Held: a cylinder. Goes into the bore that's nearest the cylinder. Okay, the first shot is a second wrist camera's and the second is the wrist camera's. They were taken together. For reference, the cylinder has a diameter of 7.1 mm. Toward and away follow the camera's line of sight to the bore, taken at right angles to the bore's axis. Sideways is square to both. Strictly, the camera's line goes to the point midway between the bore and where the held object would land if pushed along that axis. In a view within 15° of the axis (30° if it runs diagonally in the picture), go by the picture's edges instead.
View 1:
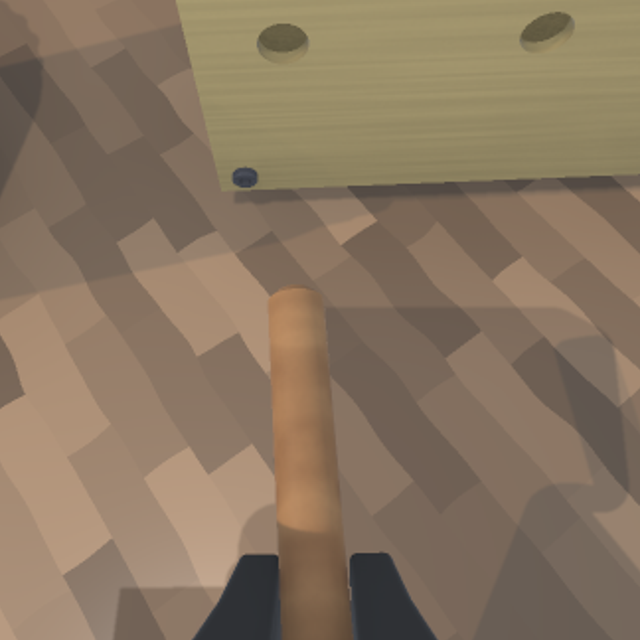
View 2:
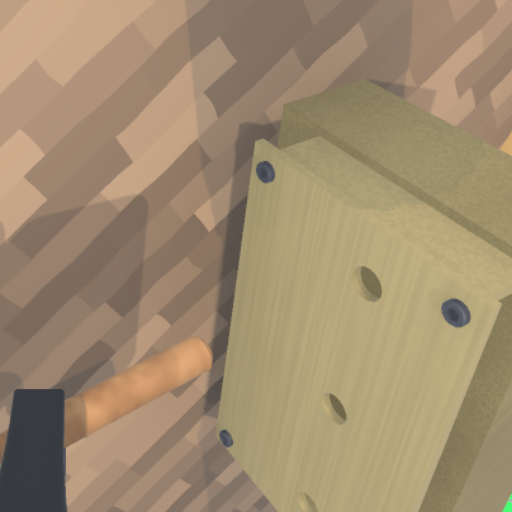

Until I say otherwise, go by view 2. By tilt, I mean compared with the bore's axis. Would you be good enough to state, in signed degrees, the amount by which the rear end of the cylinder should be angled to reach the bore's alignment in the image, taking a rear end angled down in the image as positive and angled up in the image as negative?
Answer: -3°
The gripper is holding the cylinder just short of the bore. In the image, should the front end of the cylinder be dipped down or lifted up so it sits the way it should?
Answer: down
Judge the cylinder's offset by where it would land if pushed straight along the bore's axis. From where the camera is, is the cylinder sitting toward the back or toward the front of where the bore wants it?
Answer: back
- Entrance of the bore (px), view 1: x=282, y=44
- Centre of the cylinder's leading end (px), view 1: x=295, y=292
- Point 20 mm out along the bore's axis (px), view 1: x=286, y=151
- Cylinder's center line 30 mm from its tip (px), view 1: x=311, y=547
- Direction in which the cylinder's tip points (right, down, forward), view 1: [-0.06, -0.89, 0.45]
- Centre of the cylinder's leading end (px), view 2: x=204, y=350
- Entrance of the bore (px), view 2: x=366, y=284
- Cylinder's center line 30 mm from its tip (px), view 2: x=69, y=421
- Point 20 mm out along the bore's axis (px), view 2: x=294, y=317
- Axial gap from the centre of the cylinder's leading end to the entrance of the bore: 40.6 mm
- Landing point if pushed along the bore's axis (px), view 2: x=358, y=279
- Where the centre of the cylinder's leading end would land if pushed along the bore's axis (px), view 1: x=286, y=54
